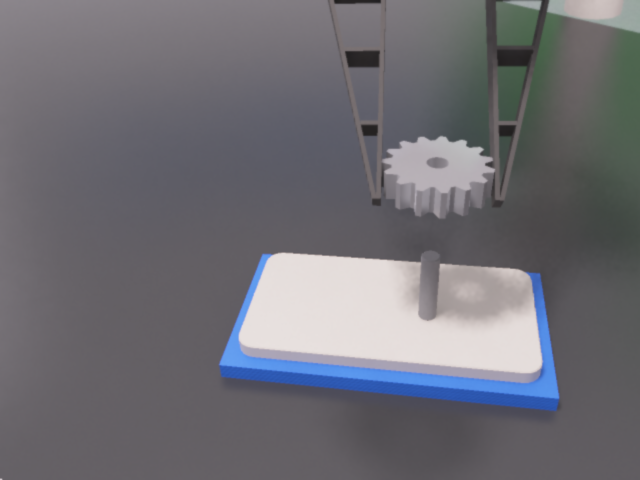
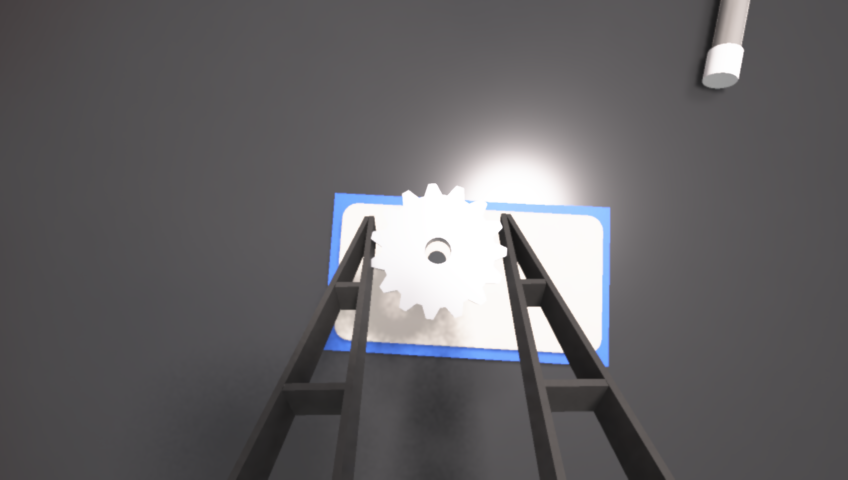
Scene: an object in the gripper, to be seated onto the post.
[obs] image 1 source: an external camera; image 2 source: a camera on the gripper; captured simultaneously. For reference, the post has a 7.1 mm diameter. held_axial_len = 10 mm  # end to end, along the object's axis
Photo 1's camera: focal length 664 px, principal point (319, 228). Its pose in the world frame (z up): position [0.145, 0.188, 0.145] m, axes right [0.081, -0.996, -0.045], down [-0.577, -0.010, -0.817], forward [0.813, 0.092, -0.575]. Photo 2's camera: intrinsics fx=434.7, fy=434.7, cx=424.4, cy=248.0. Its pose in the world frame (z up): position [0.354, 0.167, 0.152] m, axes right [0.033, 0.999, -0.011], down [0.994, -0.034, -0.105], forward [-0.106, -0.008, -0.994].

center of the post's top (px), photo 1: (430, 255)
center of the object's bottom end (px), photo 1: (435, 187)
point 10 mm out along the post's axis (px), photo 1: (432, 233)
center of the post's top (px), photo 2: (436, 260)
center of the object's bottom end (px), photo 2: (437, 254)
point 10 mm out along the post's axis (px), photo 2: (437, 257)
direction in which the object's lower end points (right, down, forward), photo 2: [0.02, 0.12, 0.99]
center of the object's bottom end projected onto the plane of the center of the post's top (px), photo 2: (436, 261)
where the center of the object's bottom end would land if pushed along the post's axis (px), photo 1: (431, 254)
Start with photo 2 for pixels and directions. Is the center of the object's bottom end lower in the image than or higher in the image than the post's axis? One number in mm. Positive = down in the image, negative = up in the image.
1
